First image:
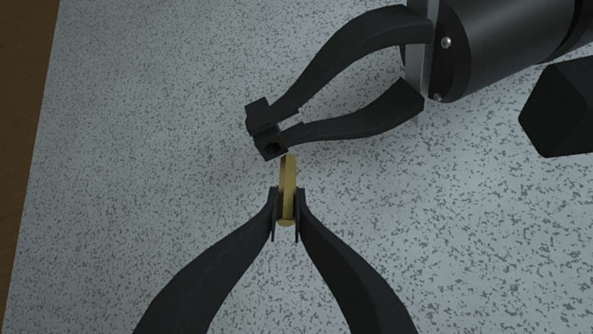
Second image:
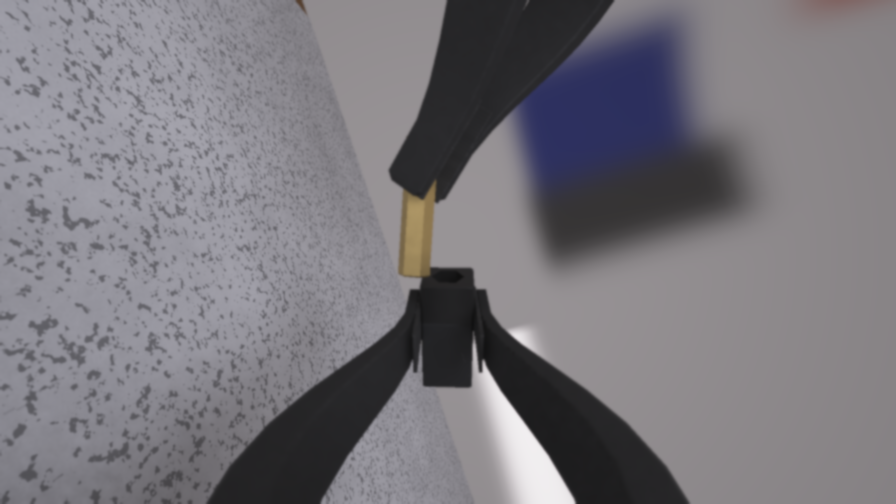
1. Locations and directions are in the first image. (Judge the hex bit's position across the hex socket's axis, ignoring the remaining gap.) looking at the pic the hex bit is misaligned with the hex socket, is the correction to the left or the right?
to the left

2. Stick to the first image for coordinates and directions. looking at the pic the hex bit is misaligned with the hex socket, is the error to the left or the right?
to the right

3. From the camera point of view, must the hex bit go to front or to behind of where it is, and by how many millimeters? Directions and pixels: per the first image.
To front, 9.5 mm

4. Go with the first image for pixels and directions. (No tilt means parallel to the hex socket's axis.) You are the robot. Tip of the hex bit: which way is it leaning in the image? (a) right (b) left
a
